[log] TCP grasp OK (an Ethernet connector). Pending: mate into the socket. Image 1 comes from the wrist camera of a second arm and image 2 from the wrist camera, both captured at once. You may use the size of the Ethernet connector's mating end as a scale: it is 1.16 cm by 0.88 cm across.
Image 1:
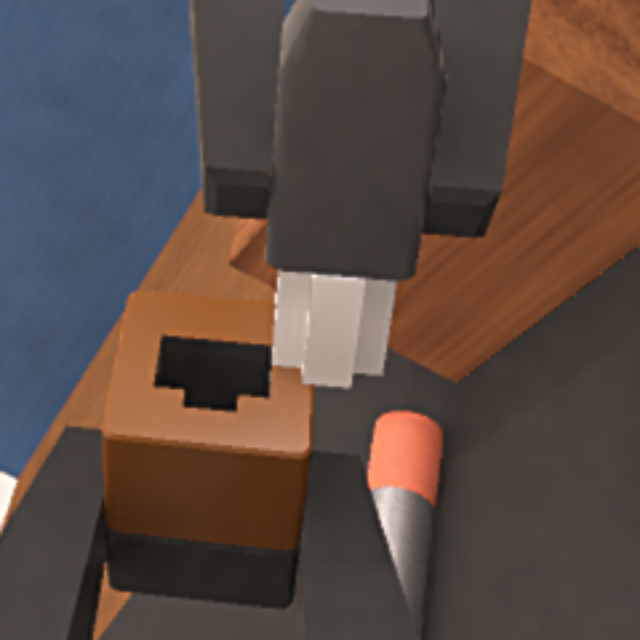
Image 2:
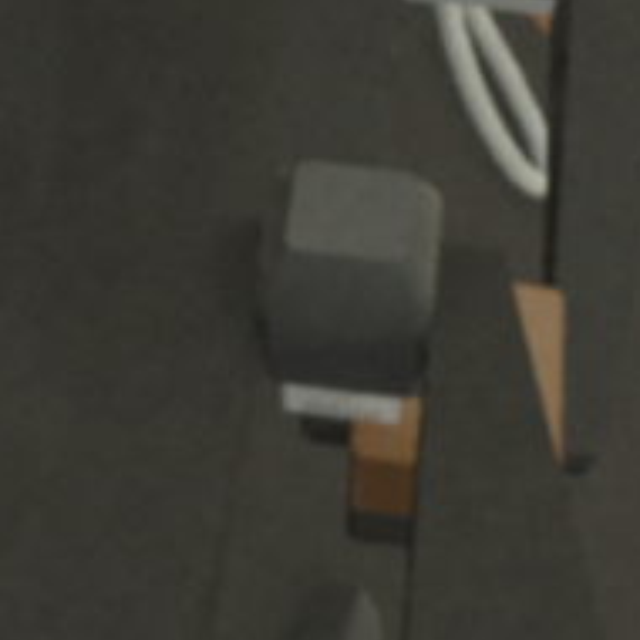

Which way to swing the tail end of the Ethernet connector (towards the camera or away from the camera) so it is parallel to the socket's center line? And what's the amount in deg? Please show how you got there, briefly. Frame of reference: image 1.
Tip at (326, 349)
30 mm back along its center line: (353, 118)
If it were straight, that would be at (354, 129)
The difference has a component of 12.3 px away from the camera
At about 6.5 px/mm, that's 12.3 / 6.5 = 1.9 mm
Its tail end leans asin(1.9 / 30) = 4° that way, so its tip points towards the camera
Final answer: 4 degrees towards
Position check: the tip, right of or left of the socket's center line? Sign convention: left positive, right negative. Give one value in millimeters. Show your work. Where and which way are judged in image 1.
Tip at (326, 349), socket at (214, 365)
Gap along the axis ≈ 0.4 mm
Pushed straight in, it lands at (326, 351)
Its miss has a component of 110.3 px right
Scale that way ≈ 9.39 px/mm
Offset = 110.3 / 9.39 = 11.7 mm
Final answer: -11.7
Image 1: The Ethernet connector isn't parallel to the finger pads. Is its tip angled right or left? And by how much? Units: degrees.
0 degrees
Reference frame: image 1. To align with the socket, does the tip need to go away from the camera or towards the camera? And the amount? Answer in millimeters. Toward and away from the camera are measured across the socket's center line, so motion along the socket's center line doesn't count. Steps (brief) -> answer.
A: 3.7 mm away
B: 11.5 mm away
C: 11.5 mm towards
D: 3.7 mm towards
Image 1: tip at (326, 349), socket at (214, 365)
Image 2: tip at (345, 384), socket at (460, 368)
Let g be the gap along the axis, d the offset away from image 1's camera, and s the offset to the right in image 1
s ≈ 11.7 mm
In image 1 it looks 2.4 mm out along the axis: 0.65 g + 0.76 d - 0.05 s = 2.4
In image 2 it looks -4.3 mm out along the axis: 0.38 g - 0.92 d - 0.09 s = -4.3
Solving: g = 0.3 mm, d = 3.7 mm
Final answer: D
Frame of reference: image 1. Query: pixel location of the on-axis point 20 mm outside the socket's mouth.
(220, 226)
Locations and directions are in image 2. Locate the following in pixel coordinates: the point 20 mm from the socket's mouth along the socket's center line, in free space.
(476, 284)
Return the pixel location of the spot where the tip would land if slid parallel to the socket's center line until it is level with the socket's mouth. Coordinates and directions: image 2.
(345, 386)
